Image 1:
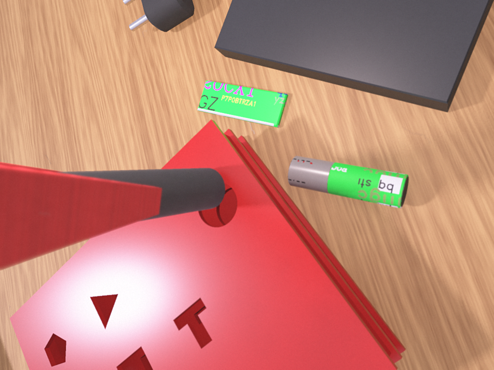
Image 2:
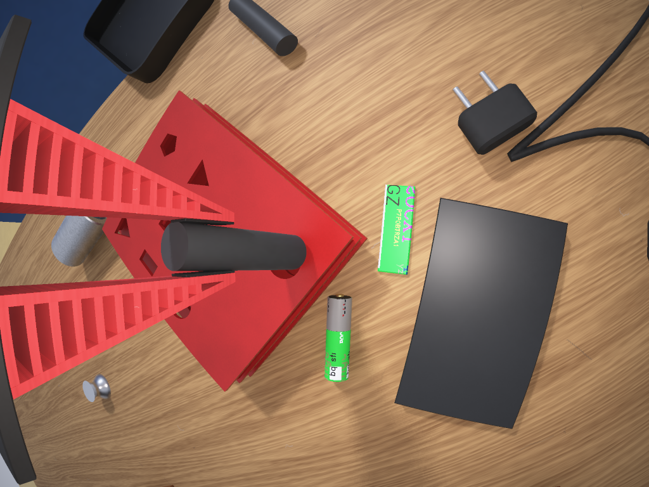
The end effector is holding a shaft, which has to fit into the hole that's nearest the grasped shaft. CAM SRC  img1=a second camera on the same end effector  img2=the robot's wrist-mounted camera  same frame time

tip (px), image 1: (207, 188)
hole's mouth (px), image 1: (217, 204)
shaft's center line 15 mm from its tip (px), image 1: (186, 190)
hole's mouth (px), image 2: (284, 260)
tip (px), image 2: (292, 252)
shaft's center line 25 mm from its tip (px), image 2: (259, 250)
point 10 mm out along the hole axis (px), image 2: (275, 260)
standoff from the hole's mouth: 3.1 mm
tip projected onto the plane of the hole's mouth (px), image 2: (294, 252)
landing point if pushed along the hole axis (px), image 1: (211, 189)
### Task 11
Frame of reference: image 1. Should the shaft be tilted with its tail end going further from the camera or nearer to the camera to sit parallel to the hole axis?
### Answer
nearer
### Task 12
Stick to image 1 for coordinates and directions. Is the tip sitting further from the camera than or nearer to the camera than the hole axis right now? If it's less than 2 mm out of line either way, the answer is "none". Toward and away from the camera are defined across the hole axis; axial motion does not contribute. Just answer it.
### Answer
further
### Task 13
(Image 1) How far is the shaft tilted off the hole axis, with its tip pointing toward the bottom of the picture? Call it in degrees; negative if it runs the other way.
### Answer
-11
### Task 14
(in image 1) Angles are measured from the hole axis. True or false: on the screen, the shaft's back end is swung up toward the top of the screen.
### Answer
False
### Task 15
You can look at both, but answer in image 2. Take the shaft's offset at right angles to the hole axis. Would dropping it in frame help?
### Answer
Yes
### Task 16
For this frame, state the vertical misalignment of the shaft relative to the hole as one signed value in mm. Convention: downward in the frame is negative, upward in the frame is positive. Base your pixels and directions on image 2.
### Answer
+3.9 mm
